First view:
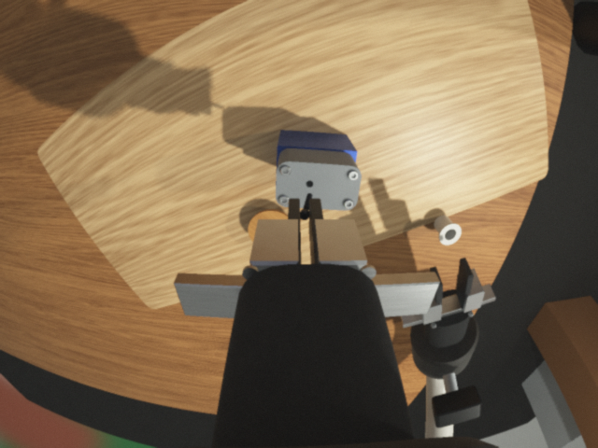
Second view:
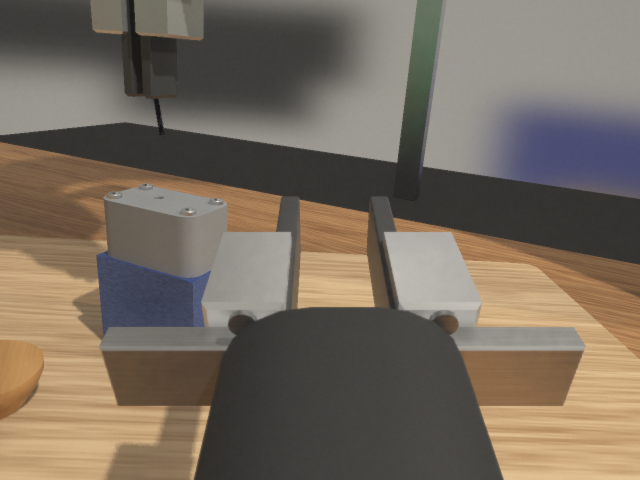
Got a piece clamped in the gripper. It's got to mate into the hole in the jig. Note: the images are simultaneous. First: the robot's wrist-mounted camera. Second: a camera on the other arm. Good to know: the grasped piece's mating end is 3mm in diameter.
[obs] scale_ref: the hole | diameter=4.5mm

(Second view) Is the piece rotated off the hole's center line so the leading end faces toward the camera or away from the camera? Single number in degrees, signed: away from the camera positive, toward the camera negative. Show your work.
If it were straight, the piece would be seen about 81° from end-on
It's seen about 87° from end-on
Its back end leans 87 - 81 = 6° away from the camera, so its leading end points toward the camera
=> -6
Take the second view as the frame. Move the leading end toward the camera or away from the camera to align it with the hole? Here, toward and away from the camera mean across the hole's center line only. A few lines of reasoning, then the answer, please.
The second view: leading end at [162, 135], hole at [158, 197]
The first view: leading end at [309, 195], hole at [309, 184]
Let g be the gap along the axis, d the offset away from the second view's camera, and s the offset to the right in the second view
s ≈ 2.6 mm
In the second view it looks 27.4 mm out along the axis: 0.96 g + 0.27 d = 27.4
In the first view it looks 5.9 mm out along the axis: 0.41 g - 0.78 d - 0.48 s = 5.9
Solving: g = 27.1 mm, d = 5.1 mm
=> toward
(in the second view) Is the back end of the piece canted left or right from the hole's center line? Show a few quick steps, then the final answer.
Leading end at [162, 135]
10 mm back along its center line: [158, 112]
If it were straight, that would be at [161, 113]
The difference has a component of 3.0 px left
At about 2.38 px/mm, that's 3.0 / 2.38 = 1.3 mm
Its back end leans asin(1.3 / 10) = 7° that way, so its leading end points right
=> left
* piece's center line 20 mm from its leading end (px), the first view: [304, 214]
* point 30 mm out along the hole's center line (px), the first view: [311, 207]
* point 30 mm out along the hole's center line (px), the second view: [155, 130]
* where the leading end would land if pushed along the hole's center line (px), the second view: [164, 194]
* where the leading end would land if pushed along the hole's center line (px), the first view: [307, 175]
